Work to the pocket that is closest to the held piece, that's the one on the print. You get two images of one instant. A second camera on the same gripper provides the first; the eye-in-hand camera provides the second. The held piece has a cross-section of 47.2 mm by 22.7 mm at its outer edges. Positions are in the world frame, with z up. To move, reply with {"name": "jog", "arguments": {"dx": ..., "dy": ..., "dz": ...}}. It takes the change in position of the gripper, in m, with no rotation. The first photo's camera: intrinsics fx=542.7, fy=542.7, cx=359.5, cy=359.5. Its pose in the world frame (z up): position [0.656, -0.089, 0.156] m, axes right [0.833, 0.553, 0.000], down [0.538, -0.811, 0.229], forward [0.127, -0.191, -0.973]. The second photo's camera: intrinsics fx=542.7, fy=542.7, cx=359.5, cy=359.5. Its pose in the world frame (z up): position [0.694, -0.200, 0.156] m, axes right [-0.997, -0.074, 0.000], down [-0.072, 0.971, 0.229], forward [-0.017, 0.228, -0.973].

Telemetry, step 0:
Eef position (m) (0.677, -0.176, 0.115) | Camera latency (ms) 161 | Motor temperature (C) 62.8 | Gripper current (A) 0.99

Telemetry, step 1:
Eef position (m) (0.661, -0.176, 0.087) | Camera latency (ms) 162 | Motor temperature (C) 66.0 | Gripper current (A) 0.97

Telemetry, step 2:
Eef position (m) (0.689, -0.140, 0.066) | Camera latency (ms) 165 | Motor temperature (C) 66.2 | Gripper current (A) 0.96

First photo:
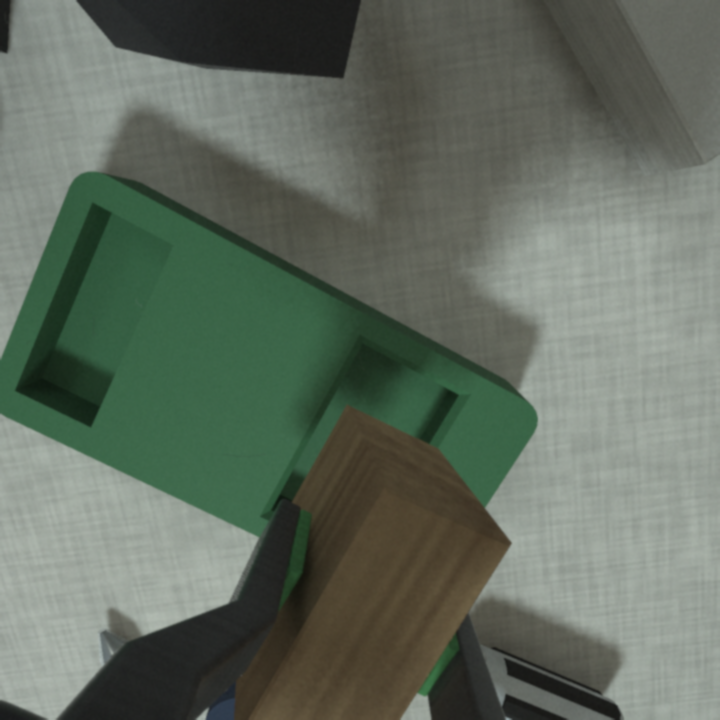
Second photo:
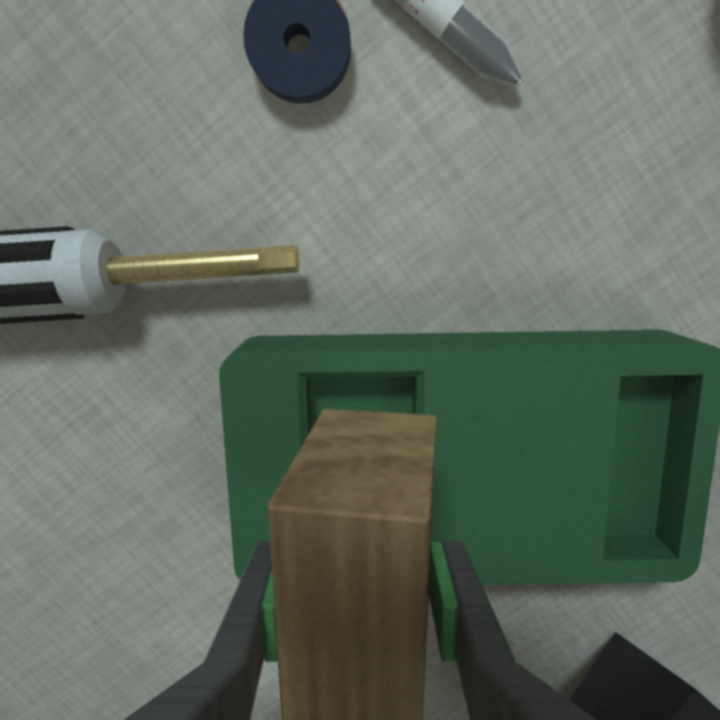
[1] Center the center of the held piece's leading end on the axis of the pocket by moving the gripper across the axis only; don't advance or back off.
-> {"name": "jog", "arguments": {"dx": 0.003, "dy": 0.005, "dz": 0.000}}
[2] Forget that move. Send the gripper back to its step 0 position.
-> {"name": "jog", "arguments": {"dx": -0.012, "dy": -0.036, "dz": 0.049}}
